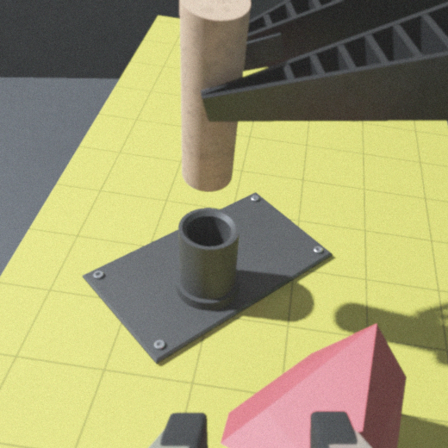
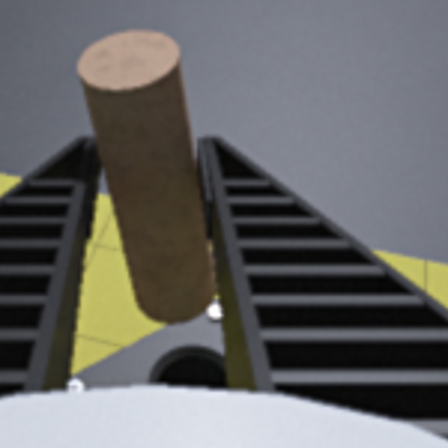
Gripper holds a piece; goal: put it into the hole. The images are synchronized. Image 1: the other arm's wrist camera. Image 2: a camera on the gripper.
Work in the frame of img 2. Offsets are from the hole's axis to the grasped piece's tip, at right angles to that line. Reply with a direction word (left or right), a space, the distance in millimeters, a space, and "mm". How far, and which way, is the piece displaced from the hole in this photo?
left 5.0 mm
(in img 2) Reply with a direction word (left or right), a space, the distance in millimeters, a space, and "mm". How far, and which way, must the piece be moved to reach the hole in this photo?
right 5.0 mm
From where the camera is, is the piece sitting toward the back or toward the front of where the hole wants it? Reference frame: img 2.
back
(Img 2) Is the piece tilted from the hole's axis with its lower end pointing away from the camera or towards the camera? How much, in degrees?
Away, 1°
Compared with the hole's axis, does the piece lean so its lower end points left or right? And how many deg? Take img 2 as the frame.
Right, 9°
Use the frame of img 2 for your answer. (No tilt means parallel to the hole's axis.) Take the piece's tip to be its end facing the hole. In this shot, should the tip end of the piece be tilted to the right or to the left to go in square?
It should be tilted to the left.
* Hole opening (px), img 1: (209, 227)
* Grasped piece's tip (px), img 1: (207, 173)
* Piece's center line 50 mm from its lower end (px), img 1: (213, 36)
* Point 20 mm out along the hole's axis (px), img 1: (209, 187)
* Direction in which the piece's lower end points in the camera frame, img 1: [-0.12, 0.50, 0.86]
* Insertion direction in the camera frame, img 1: [-0.09, 0.62, 0.78]
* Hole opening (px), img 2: (194, 385)
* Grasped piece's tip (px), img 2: (175, 289)
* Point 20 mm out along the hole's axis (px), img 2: (197, 327)
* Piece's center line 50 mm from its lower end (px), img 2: (137, 102)
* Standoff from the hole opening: 30.2 mm
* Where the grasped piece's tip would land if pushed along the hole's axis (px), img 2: (173, 378)
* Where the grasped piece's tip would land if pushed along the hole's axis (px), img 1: (206, 236)
